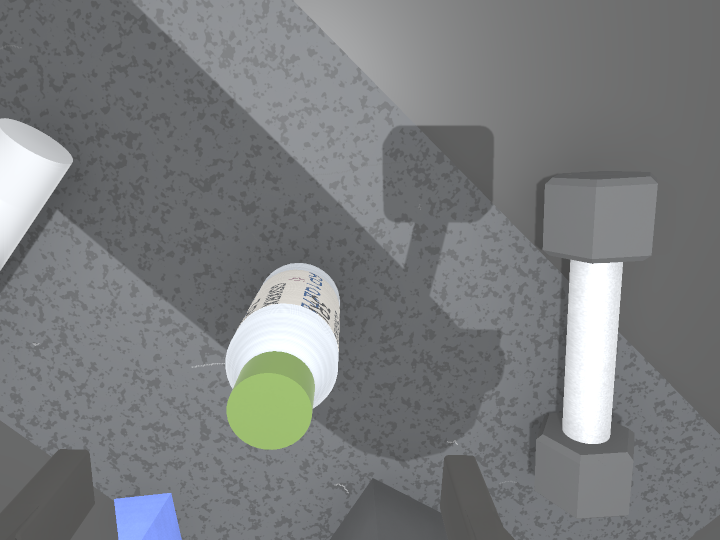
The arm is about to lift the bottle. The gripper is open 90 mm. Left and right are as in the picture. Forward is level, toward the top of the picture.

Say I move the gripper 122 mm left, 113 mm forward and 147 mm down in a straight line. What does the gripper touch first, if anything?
Nothing
